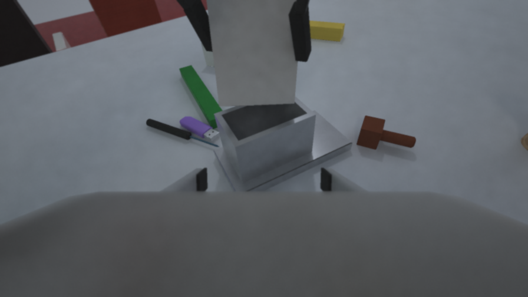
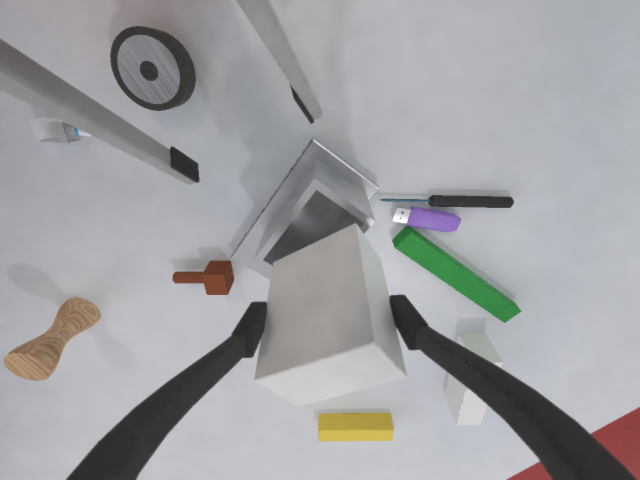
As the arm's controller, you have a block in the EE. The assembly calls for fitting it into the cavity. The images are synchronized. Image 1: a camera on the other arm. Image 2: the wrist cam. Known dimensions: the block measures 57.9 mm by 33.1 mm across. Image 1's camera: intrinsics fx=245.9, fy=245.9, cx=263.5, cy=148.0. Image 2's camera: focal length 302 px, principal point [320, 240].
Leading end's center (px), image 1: [255, 96]
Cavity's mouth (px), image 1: [263, 114]
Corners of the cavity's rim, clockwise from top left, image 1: [221, 114], [284, 92], [307, 113], [238, 140]
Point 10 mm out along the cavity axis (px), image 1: [262, 104]
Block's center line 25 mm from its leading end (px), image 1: [255, 65]
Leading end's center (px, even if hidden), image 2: [326, 260]
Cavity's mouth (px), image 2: [311, 242]
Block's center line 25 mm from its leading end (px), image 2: [327, 291]
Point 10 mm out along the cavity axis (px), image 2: [311, 250]
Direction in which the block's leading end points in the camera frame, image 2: [0.00, -0.65, 0.76]
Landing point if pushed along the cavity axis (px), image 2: [326, 250]
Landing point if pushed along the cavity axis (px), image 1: [257, 107]

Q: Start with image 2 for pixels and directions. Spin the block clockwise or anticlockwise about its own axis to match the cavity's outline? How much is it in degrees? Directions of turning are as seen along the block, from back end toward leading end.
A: 22 deg anticlockwise

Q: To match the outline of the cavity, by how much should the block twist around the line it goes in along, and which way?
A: Anticlockwise, 22°.

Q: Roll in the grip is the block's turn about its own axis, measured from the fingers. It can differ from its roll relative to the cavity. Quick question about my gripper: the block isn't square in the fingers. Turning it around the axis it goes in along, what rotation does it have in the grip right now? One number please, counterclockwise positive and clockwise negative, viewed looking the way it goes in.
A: 29°

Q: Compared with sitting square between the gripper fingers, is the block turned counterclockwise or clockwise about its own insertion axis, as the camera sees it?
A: Counterclockwise

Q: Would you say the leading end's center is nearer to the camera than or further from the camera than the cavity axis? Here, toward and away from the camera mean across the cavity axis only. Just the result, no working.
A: Further

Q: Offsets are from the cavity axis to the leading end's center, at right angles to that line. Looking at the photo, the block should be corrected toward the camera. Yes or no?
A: Yes

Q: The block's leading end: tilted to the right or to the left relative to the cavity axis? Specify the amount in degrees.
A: 1 deg left

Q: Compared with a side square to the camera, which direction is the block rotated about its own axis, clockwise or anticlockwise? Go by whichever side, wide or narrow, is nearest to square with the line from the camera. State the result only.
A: Anticlockwise

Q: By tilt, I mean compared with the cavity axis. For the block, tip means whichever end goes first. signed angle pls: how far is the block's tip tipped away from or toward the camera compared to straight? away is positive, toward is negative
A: -10°

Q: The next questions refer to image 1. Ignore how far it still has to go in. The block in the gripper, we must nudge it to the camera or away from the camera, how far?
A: To the camera, 11 mm.
